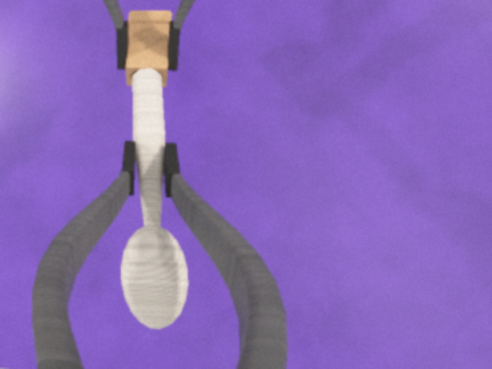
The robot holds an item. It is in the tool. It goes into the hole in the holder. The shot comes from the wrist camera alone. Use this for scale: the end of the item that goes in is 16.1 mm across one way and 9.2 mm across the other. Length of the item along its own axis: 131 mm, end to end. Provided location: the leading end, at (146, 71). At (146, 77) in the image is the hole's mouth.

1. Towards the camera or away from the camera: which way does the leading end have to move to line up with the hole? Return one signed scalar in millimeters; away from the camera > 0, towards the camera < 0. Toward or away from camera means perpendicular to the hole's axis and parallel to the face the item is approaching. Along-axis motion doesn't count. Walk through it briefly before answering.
Leading end at (146, 71), hole at (146, 77)
Gap along the axis ≈ 2.0 mm
Pushed straight in, it lands at (146, 69)
Its miss has a component of 8.4 px towards the camera
Scale that way ≈ 1.09 px/mm
Offset = 8.4 / 1.09 = 7.7 mm
Final answer: 7.7

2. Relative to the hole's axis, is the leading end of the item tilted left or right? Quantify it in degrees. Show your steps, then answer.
Leading end at (146, 71)
50 mm back along its center line: (149, 148)
If it were straight, that would be at (141, 148)
The difference has a component of 8.0 px right
At about 2.01 px/mm, that's 8.0 / 2.01 = 4.0 mm
Its back end leans asin(4.0 / 50) = 5° that way, so its leading end points left
Final answer: left, 5°

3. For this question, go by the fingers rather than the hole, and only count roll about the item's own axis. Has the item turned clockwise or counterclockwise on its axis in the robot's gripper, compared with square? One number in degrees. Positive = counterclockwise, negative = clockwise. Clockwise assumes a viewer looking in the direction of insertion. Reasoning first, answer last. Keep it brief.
Across its leading end, its midline runs from (138, 71) to (155, 71)
Square in the fingers, that would run from (138, 71) to (155, 71)
So it's rolled about 0°
Final answer: 0

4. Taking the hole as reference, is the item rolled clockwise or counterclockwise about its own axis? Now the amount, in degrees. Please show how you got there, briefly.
Across its leading end, its midline runs from (138, 71) to (155, 71)
Matched to the hole, that would run from (138, 72) to (155, 71)
So it's rolled about 2° clockwise
Final answer: clockwise, 2°

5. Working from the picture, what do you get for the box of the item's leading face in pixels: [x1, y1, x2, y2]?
[138, 68, 155, 74]
